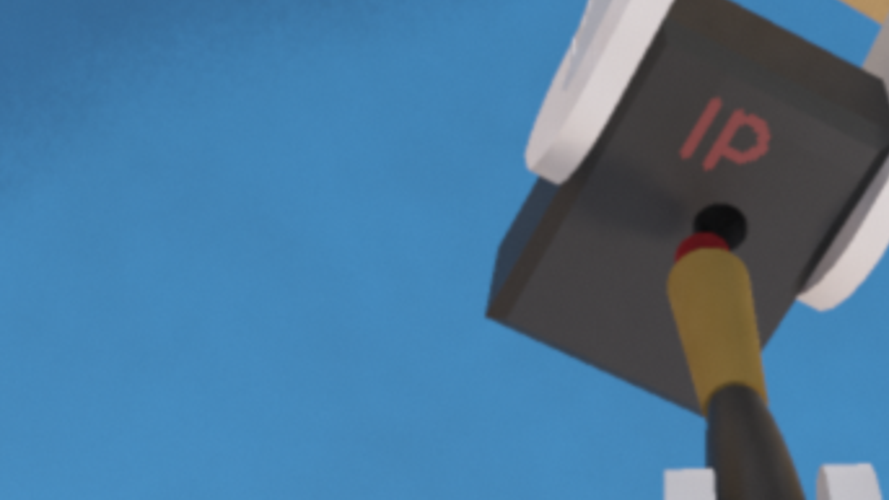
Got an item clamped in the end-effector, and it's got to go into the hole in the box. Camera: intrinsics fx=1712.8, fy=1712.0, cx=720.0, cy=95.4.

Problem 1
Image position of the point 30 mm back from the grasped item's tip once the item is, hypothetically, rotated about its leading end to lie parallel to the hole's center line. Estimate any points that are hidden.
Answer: (709, 443)
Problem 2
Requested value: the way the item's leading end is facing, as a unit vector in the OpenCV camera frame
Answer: [-0.11, -0.39, 0.92]
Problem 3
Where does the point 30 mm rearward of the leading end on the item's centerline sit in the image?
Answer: (743, 444)
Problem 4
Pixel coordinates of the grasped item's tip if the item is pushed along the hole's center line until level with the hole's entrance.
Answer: (700, 232)
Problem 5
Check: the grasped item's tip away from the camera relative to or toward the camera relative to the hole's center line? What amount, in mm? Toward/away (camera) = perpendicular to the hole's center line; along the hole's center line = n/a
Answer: away, 0.4 mm
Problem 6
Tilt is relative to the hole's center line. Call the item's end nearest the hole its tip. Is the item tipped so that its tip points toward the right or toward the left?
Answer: Its tip points toward the left.
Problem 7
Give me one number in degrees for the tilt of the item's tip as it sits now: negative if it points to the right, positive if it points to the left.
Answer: +5°
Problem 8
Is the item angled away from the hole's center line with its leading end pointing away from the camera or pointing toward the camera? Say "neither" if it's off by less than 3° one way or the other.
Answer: neither
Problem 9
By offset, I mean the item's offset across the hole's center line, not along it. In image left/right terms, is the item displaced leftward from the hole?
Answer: Yes
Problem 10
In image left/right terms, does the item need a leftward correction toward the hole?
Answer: No
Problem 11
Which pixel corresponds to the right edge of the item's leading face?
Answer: (728, 253)
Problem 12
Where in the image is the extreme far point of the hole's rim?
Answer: (721, 253)
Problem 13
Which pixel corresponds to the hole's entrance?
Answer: (720, 228)
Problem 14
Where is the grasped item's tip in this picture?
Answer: (701, 255)
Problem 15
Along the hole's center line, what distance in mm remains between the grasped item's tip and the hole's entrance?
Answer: 4.6 mm
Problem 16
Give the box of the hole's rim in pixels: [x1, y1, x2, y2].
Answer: [692, 203, 747, 253]
